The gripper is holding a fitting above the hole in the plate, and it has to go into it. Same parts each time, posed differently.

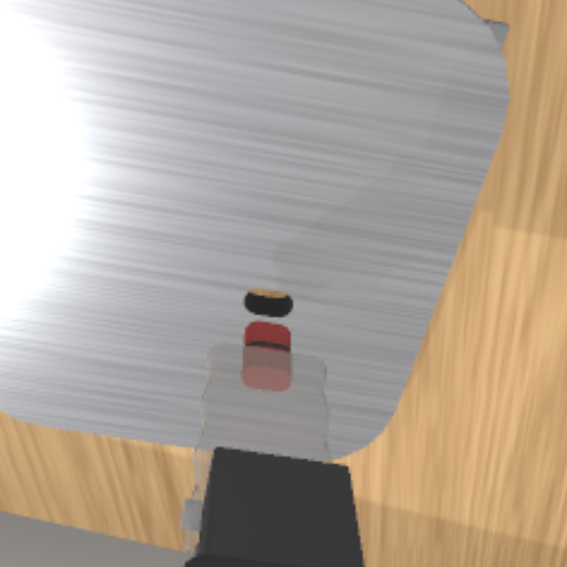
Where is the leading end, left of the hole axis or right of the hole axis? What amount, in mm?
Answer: 0.0 mm

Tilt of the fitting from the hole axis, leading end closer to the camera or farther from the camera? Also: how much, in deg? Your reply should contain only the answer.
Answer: 0°

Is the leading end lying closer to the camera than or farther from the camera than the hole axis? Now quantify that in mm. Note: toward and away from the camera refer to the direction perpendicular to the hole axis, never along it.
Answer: 0.0 mm

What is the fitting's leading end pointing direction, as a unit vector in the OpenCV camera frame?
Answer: [0.04, -0.61, 0.79]

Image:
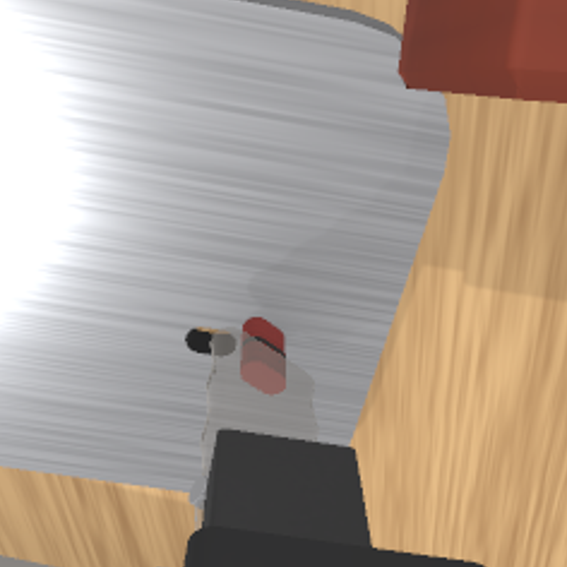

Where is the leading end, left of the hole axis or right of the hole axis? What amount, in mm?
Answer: Right, 7.6 mm

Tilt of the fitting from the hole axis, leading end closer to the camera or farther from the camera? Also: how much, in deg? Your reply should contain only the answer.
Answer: 0°

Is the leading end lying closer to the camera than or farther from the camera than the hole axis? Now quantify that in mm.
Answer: Closer, 2.9 mm

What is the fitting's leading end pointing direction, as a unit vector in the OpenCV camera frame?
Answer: [0.02, -0.61, 0.79]

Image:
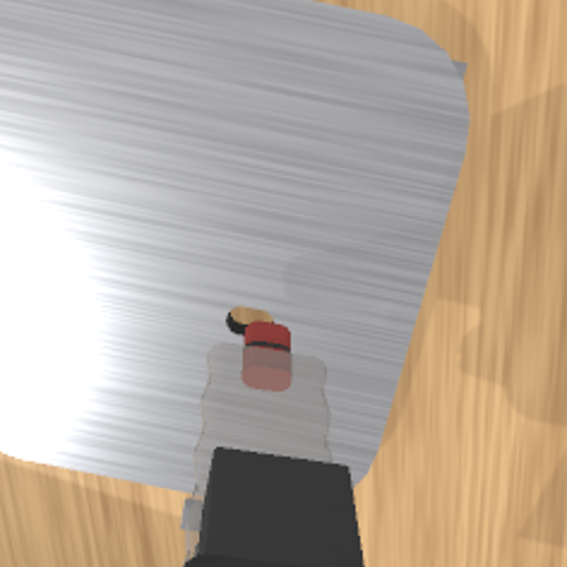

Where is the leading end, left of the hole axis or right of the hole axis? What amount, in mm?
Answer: Right, 2.9 mm

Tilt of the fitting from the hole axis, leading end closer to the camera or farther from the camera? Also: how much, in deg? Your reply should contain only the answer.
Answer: Closer, 15°

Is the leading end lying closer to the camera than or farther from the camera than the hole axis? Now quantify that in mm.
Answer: Closer, 2.1 mm

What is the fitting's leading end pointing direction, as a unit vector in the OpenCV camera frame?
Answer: [0.04, -0.61, 0.79]

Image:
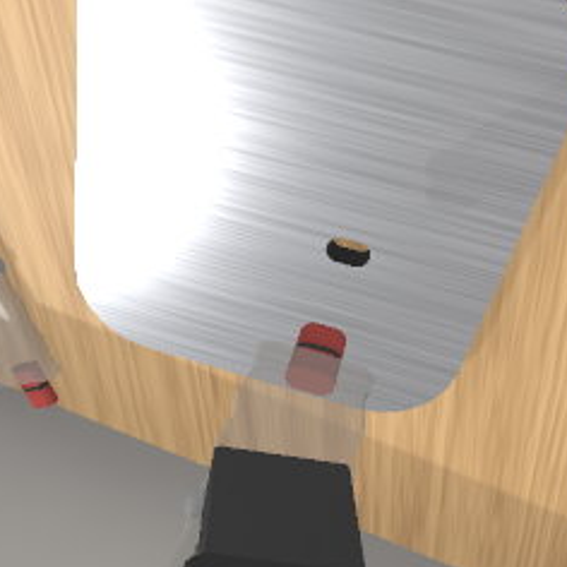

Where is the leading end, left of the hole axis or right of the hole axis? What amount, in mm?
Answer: Right, 0.1 mm

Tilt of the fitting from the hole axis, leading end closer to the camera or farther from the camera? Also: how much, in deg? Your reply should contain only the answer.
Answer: 0°

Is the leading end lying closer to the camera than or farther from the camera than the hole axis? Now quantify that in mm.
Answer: 0.0 mm

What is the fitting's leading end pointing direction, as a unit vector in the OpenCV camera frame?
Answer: [0.25, -0.59, 0.77]

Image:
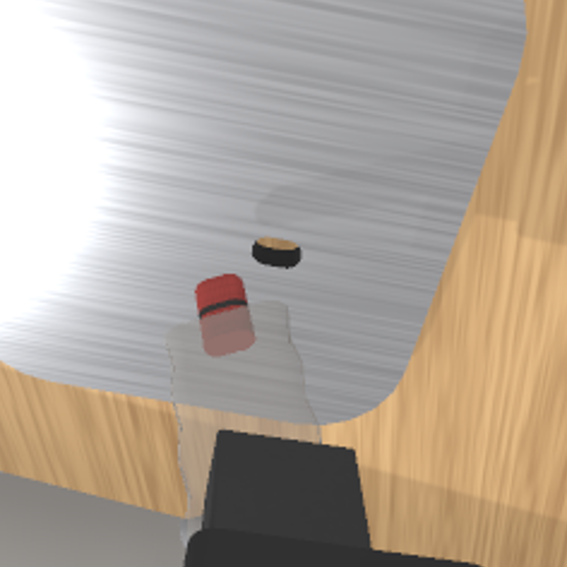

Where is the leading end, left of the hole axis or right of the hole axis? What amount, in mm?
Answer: Left, 7.6 mm

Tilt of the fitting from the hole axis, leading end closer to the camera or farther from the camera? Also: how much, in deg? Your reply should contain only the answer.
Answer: Closer, 11°

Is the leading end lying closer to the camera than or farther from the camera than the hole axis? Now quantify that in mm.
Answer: Closer, 0.5 mm

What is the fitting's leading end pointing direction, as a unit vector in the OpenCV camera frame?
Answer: [-0.15, -0.75, 0.65]

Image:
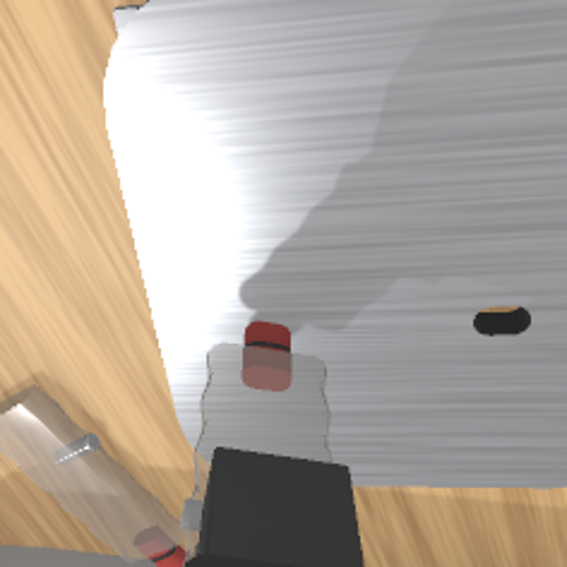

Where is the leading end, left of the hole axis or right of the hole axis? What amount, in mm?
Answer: Left, 32.8 mm

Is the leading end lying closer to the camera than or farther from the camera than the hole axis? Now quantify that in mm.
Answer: Farther, 0.6 mm

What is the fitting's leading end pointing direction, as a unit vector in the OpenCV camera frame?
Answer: [0.04, -0.61, 0.79]

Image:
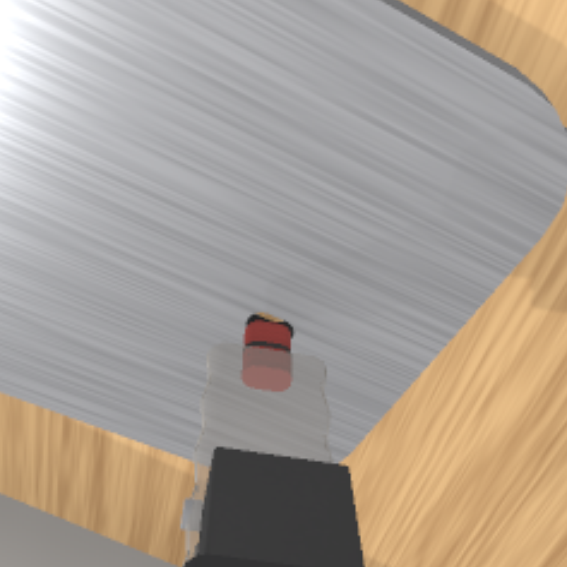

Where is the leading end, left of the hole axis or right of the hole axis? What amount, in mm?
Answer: Left, 0.3 mm

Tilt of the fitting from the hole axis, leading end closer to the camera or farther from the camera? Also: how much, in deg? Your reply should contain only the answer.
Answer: Farther, 3°

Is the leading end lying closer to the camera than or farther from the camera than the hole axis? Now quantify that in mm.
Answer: Closer, 2.4 mm

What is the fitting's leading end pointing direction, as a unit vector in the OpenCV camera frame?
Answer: [0.04, -0.61, 0.79]
